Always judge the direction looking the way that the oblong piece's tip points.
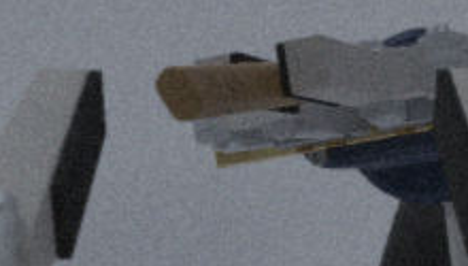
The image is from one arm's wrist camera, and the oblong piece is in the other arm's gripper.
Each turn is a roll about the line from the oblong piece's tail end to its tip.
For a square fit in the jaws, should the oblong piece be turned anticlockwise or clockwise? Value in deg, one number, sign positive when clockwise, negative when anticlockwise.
-23
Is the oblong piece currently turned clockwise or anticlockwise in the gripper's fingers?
clockwise
